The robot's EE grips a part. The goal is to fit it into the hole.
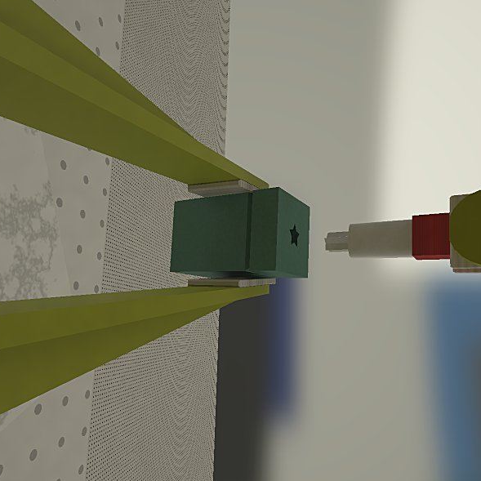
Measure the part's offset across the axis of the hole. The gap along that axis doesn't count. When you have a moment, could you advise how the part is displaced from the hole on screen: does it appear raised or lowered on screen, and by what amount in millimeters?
Lowered, 2.2 mm

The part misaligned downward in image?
Yes
